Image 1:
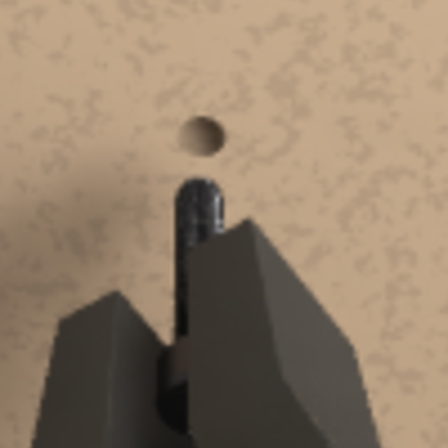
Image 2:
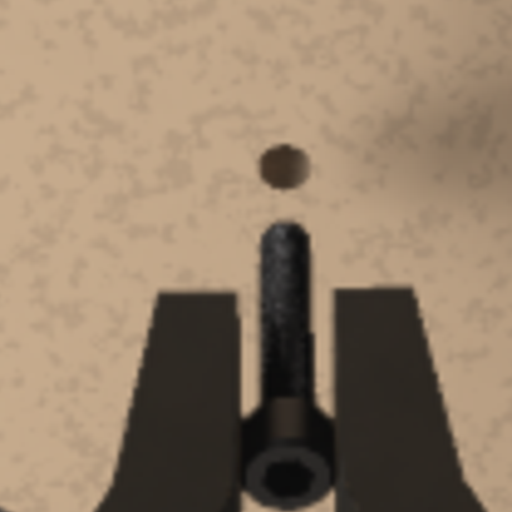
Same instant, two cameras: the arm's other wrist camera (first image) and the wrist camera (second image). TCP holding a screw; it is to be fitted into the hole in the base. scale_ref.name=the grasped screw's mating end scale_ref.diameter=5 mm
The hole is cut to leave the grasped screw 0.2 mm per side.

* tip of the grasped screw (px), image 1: (199, 194)
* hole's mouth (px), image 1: (201, 137)
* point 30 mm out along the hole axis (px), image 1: (208, 331)
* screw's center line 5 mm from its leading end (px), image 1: (199, 226)
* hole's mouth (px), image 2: (284, 167)
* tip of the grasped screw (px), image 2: (285, 240)
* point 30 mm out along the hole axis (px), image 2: (282, 379)
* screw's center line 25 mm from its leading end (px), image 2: (287, 440)
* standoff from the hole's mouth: 10.7 mm
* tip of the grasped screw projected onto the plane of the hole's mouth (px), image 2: (285, 173)
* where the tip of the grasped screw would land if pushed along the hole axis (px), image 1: (197, 133)
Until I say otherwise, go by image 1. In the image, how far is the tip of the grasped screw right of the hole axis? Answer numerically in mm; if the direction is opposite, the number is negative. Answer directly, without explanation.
-0.5
